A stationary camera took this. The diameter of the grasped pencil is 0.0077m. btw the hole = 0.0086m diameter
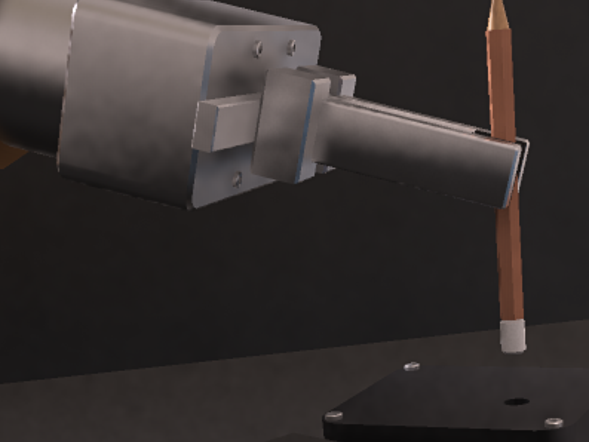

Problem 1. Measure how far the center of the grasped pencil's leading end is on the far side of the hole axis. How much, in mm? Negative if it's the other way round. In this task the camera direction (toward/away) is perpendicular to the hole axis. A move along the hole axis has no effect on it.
0

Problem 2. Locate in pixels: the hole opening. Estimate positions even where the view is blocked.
[516, 401]

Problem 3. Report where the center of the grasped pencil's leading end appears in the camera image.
[513, 352]

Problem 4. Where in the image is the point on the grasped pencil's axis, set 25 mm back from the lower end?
[509, 273]

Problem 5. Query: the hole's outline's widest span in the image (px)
27

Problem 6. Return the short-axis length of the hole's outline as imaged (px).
7

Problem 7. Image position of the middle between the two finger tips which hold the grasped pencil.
[517, 174]

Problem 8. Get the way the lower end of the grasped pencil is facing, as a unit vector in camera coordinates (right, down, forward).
[0.06, 0.96, 0.29]

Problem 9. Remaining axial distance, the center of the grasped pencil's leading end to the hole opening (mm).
16 mm

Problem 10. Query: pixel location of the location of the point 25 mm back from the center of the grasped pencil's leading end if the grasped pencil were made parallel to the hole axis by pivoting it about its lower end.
[509, 274]

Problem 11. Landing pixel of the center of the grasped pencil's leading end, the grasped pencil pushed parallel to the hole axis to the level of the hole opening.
[516, 402]
